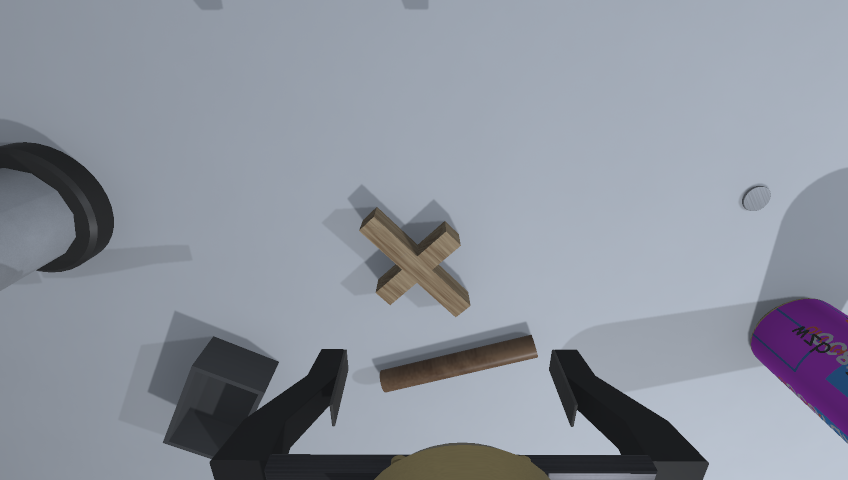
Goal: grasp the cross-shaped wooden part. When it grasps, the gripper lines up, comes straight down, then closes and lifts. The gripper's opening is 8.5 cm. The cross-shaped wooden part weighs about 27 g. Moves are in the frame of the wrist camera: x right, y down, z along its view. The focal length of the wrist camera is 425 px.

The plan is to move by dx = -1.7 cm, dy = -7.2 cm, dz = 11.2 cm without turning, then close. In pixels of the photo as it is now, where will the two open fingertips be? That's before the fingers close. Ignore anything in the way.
(351, 208) and (476, 208)

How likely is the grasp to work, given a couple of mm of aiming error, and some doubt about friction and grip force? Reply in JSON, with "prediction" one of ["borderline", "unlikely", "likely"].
{"prediction": "unlikely"}

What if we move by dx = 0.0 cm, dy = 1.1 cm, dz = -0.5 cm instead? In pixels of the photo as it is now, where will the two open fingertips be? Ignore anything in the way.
(344, 389) and (552, 389)

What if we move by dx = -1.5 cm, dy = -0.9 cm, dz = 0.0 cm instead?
(312, 337) and (514, 337)

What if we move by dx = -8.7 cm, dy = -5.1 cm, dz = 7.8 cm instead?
(227, 238) and (368, 238)

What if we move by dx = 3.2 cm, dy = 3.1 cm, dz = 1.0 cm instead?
(423, 423) and (615, 424)

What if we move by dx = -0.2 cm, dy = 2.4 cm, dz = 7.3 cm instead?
(366, 364) and (510, 364)

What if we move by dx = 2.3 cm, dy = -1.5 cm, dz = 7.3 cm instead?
(409, 299) and (553, 299)

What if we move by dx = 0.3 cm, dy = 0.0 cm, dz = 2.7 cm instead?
(364, 342) and (540, 342)

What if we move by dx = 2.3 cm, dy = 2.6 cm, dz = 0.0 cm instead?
(402, 422) and (604, 422)
